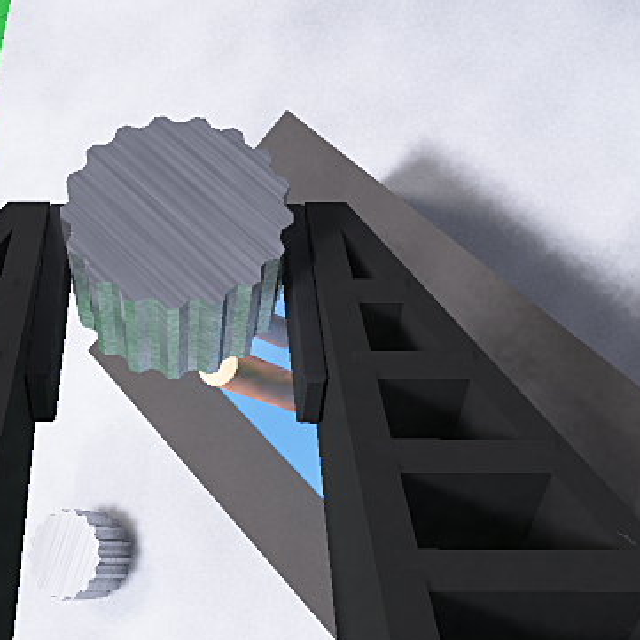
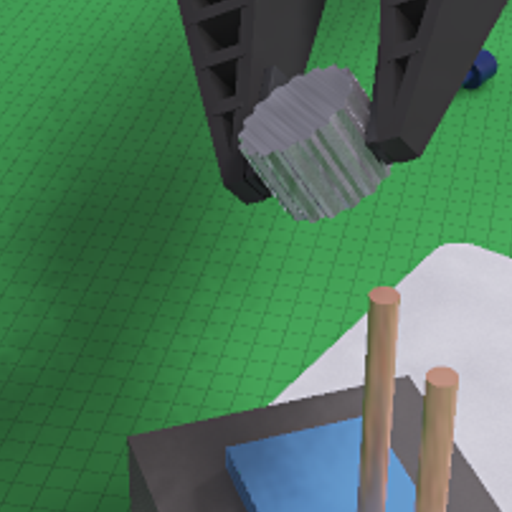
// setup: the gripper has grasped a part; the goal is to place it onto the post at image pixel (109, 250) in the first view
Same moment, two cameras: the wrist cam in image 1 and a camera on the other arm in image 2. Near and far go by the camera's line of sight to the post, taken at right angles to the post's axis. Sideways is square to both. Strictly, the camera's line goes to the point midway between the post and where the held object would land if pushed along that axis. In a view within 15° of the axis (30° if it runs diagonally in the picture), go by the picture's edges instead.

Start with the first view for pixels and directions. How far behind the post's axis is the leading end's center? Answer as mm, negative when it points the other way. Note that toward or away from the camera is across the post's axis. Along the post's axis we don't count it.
-29.9
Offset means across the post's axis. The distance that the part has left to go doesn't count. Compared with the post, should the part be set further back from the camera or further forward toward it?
Further back
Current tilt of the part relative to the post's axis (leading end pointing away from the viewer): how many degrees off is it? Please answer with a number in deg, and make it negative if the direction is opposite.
19
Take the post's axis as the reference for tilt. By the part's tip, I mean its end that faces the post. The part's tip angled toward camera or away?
away
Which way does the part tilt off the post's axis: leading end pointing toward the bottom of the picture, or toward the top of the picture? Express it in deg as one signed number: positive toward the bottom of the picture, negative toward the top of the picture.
27
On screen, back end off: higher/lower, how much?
Higher, 27°
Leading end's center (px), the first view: [176, 284]
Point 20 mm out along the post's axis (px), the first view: [27, 212]
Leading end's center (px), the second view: [341, 176]
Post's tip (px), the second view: [442, 376]
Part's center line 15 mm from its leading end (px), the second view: [297, 112]
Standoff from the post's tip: 25.7 mm
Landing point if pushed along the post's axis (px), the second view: [336, 296]
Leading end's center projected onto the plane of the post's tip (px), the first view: [270, 328]
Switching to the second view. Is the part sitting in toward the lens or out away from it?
out
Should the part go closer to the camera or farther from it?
Closer
